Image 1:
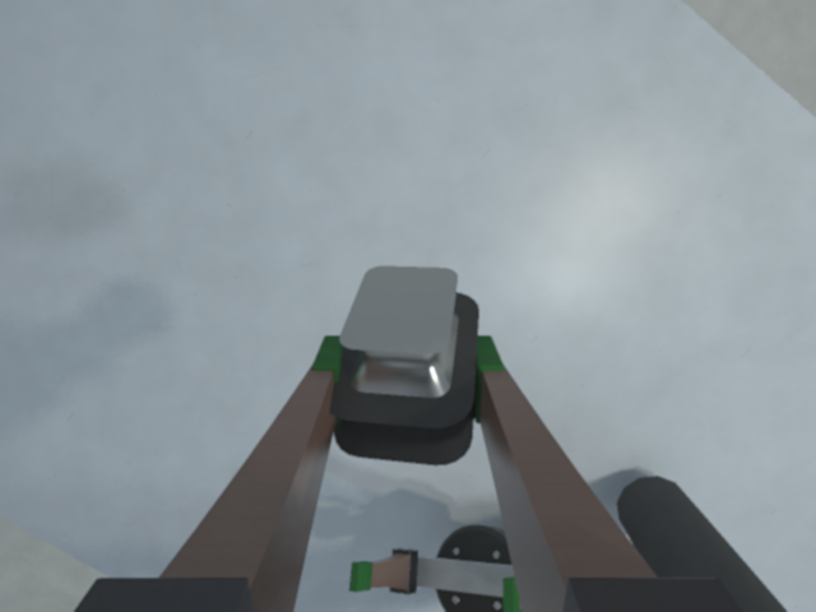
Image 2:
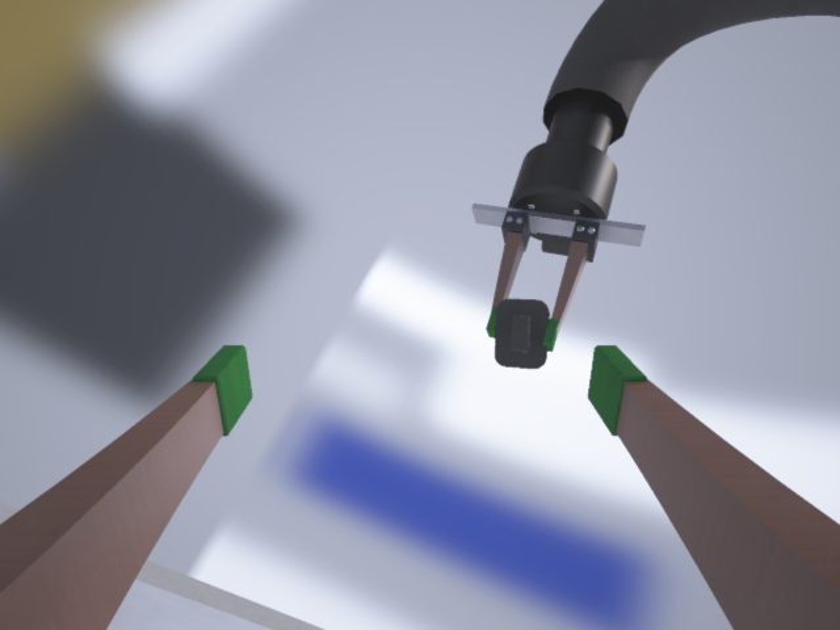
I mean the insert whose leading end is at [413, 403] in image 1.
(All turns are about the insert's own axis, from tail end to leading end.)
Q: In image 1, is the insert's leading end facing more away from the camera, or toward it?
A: away
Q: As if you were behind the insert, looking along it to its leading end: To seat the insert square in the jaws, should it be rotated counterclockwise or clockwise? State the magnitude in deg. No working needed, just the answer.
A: 9° counterclockwise
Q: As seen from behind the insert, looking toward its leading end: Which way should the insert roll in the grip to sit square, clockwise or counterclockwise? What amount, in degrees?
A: 9° counterclockwise
